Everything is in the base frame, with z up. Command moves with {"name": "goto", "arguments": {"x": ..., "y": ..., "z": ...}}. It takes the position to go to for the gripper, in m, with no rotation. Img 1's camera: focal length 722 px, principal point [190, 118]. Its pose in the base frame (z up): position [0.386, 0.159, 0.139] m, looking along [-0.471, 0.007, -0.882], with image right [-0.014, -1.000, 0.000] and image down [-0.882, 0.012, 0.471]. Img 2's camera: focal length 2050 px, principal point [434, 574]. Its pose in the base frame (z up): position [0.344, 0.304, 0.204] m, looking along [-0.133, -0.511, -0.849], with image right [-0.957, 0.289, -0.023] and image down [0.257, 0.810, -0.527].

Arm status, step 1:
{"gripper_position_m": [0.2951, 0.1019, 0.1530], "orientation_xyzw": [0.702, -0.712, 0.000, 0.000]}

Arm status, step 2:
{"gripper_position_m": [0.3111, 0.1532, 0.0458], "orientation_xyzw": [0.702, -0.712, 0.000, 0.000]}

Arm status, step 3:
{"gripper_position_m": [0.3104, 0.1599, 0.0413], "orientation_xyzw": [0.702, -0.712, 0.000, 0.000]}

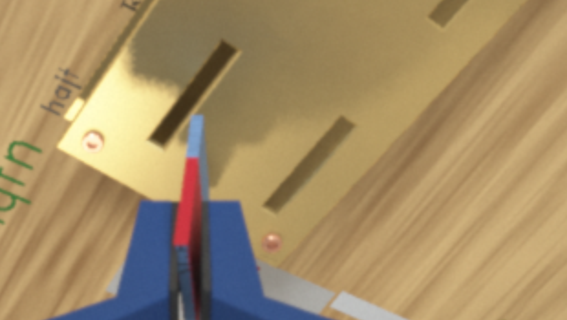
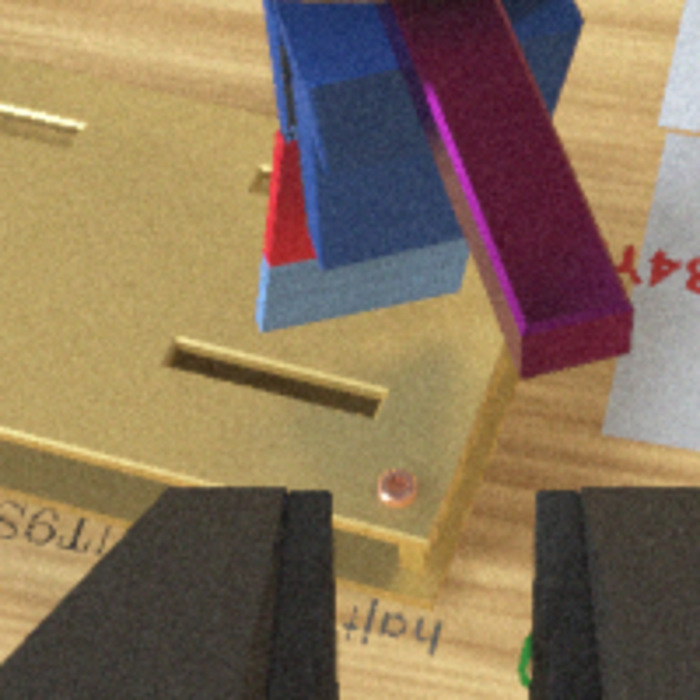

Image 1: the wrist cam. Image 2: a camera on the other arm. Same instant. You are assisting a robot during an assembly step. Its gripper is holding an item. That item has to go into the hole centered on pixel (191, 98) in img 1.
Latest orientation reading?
[0.702, -0.712, 0.000, 0.000]

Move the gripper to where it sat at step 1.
{"name": "goto", "arguments": {"x": 0.2951, "y": 0.1019, "z": 0.1530}}

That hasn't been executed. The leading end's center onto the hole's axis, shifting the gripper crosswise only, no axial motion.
{"name": "goto", "arguments": {"x": 0.3215, "y": 0.1617, "z": 0.0413}}
